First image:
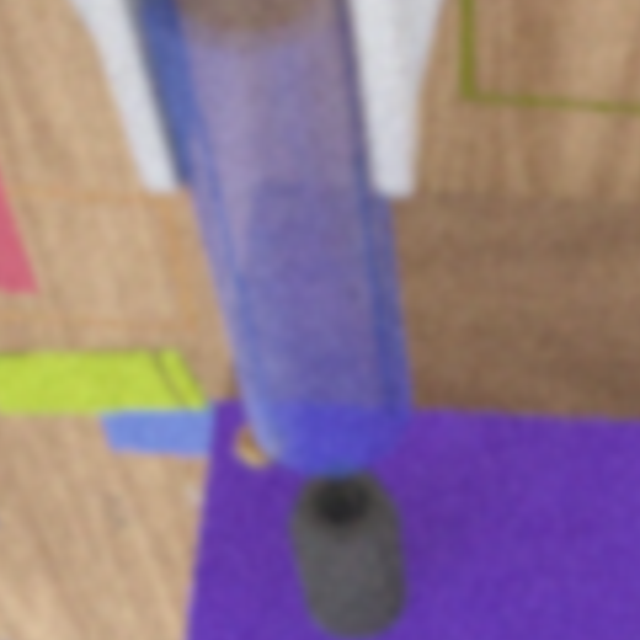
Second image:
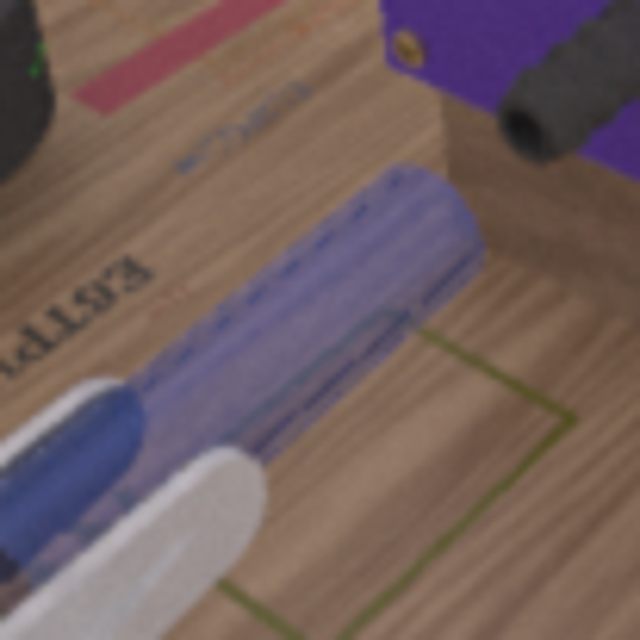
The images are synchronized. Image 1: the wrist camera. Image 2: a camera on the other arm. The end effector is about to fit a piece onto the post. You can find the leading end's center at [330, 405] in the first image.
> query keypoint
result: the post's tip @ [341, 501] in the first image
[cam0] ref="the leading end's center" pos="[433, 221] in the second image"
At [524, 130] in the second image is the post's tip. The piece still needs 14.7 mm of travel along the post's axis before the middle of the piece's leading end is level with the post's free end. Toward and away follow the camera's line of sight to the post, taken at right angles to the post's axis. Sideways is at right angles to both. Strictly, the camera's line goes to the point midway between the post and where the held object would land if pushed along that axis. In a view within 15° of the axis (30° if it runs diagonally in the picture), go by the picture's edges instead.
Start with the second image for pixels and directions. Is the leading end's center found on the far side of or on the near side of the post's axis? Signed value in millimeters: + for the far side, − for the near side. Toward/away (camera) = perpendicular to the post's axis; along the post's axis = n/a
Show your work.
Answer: The second image: leading end at [433, 221], post at [524, 130]
The first image: leading end at [330, 405], post at [341, 501]
Let g be the gap along the axis, d the offset away from the second image's camera, and s the offset downward in the second image
s ≈ 1.2 mm
In the second image it looks 12.8 mm out along the axis: 0.82 g + 0.57 d = 12.8
In the first image it looks 0.4 mm across the axis (right is positive): 0.82 d - 0.58 s = 0.4
Solving: g = 14.7 mm, d = 1.3 mm
Answer: +1.3

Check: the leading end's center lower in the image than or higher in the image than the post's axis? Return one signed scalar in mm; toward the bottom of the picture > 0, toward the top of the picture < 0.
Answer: +1.2

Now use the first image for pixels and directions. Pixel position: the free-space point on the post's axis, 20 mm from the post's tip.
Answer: [323, 392]

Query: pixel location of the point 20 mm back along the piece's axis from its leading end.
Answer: [305, 273]

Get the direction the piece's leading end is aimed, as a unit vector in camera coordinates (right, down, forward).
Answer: [-0.02, 0.40, 0.92]

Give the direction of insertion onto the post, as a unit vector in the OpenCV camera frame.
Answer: [-0.04, 0.39, 0.92]

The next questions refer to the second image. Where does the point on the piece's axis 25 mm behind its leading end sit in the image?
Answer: [254, 374]

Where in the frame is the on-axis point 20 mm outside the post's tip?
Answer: [395, 236]

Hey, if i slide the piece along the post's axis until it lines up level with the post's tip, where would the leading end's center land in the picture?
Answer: [526, 144]

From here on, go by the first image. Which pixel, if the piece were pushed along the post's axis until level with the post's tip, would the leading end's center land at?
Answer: [343, 484]

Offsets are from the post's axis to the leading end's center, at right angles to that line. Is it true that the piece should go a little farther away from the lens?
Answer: No

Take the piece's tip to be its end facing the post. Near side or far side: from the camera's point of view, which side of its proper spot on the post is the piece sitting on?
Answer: Far side

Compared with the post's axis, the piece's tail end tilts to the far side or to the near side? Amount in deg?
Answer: 1° to the far side
